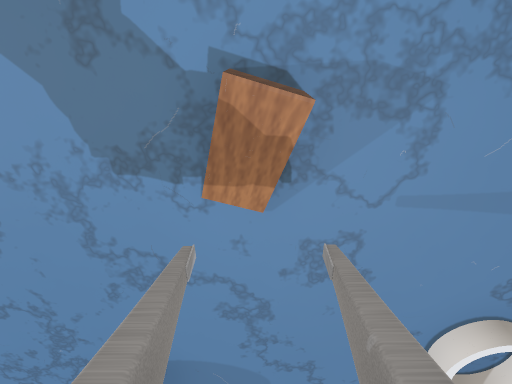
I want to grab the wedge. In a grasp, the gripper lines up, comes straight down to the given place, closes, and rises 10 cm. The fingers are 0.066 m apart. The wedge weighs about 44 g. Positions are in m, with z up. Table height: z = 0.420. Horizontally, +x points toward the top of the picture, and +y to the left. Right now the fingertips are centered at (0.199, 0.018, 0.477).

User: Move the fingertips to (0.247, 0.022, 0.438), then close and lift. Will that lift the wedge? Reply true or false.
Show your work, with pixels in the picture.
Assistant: Open fingertips: (194, 138) and (311, 137)
Their height above the table: 0.018 m
Way in: clear.
The fingers overlap it by 0.011 m from their tips.
Width at the pads: 0.048 m
Once gripped, the pads press on it about 15° from head-on.
Weight: about 44 g
Center of mass: (253, 135), 0.003 m horizontally from the middle of where it's gripped
The pads can hold that.
Answer: true

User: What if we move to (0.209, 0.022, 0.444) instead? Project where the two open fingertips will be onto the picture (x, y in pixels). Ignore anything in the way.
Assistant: (198, 203) and (306, 202)

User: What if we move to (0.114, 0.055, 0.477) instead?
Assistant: (153, 353) and (253, 352)

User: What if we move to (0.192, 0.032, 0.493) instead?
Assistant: (161, 283) and (300, 282)

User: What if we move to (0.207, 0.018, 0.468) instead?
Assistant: (197, 227) and (321, 226)
